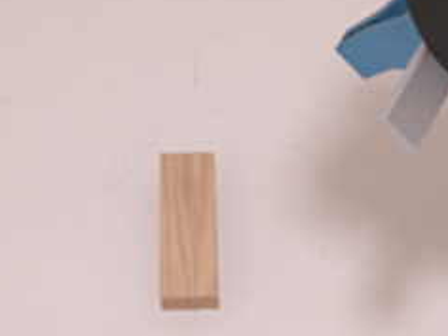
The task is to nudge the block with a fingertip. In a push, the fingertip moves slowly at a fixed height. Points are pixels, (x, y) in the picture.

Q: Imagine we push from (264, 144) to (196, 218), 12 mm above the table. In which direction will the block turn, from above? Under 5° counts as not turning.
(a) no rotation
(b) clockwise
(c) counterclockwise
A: c
